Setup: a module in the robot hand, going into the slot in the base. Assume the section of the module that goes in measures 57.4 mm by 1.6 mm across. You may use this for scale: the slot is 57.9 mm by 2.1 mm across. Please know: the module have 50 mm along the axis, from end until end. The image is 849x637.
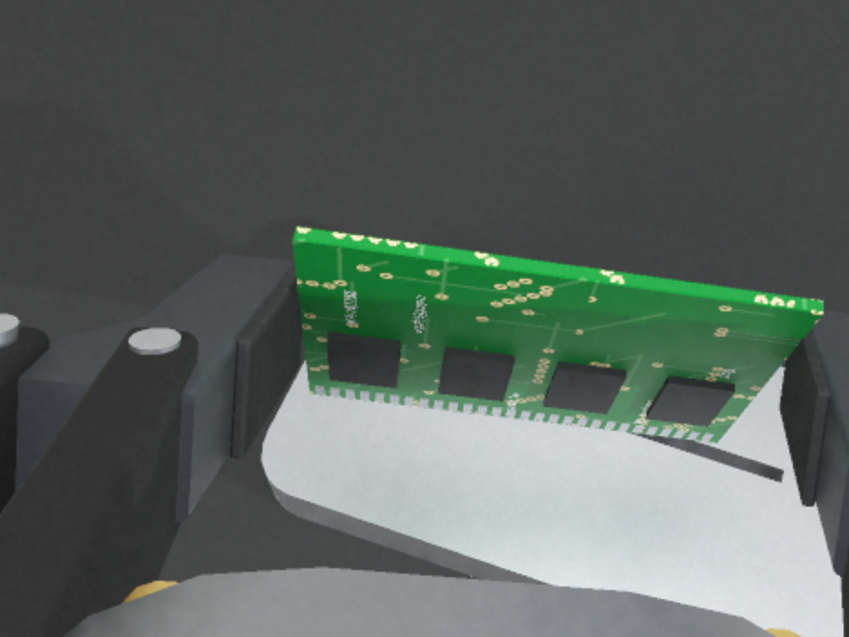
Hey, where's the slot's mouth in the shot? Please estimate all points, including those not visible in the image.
(604, 418)
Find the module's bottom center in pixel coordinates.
(519, 413)
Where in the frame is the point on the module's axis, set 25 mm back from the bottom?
(540, 352)
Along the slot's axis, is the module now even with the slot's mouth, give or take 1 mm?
No
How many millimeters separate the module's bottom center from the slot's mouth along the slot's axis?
16.4 mm
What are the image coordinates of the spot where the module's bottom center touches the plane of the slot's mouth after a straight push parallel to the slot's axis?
(517, 455)
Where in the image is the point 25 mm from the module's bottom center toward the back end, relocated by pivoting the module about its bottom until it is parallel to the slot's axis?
(522, 336)
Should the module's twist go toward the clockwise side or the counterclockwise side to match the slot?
clockwise
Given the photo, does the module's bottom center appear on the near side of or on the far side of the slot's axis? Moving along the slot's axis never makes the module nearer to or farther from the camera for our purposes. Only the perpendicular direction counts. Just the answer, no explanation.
Near side
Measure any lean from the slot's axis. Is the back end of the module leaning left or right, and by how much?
Right, 6°
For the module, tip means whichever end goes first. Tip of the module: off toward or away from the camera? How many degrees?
Away, 4°
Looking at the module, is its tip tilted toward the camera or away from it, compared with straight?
away
